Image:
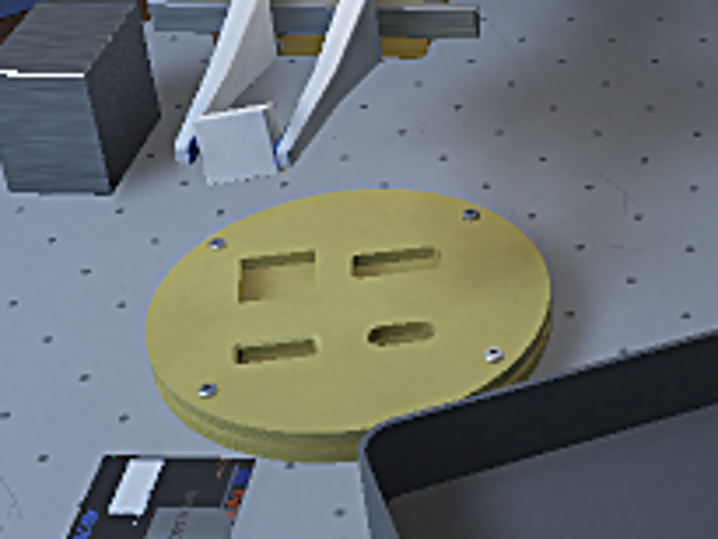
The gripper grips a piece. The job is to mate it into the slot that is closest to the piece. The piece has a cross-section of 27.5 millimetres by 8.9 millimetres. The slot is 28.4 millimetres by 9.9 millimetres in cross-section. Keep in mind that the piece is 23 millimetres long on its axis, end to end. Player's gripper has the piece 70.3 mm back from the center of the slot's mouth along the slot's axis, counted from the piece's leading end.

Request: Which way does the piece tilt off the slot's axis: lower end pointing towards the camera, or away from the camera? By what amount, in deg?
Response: Towards, 21 deg
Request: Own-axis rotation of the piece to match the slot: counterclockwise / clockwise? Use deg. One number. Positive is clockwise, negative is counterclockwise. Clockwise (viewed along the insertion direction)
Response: -16
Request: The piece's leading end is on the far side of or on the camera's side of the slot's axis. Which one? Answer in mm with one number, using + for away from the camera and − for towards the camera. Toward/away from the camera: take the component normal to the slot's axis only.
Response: 6
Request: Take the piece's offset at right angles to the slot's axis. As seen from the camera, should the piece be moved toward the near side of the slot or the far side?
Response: near
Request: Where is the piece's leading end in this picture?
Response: (248, 176)
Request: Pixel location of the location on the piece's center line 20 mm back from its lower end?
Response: (234, 121)
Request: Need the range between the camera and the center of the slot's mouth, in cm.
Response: 63.5 cm
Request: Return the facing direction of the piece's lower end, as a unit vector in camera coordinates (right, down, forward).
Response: [0.21, 0.95, 0.23]
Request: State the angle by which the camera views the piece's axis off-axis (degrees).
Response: 79 deg
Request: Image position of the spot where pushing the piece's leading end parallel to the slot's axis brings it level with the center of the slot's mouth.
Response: (277, 338)
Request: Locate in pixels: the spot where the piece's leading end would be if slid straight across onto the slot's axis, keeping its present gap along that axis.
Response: (247, 186)
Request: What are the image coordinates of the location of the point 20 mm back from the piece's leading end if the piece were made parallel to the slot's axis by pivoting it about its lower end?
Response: (239, 126)
